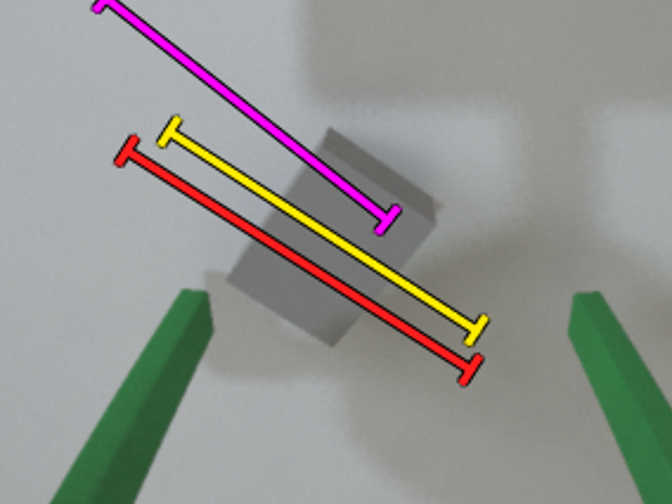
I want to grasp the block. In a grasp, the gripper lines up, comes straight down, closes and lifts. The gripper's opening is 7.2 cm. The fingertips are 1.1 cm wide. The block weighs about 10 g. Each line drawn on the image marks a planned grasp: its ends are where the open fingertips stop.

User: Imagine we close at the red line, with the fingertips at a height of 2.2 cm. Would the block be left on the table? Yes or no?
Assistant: Yes
